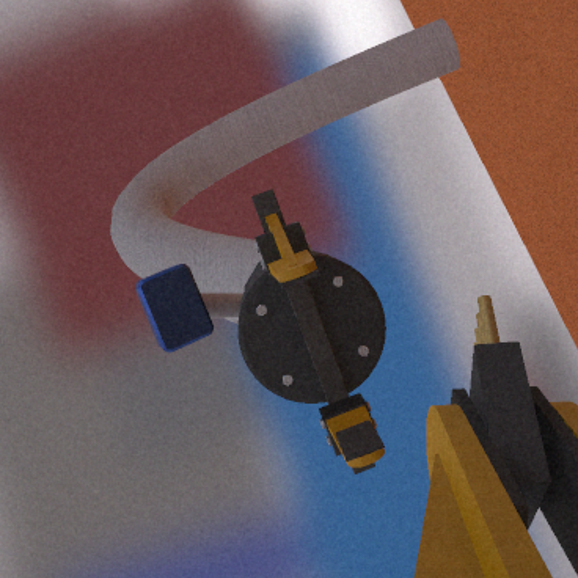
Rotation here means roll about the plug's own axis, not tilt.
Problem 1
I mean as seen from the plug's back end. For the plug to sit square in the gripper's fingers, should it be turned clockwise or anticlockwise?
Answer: clockwise
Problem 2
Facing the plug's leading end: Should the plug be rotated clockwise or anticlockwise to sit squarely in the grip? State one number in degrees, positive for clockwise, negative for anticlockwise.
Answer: -9
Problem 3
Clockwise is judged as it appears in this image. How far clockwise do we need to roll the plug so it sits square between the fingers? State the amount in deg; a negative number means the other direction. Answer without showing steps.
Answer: +9
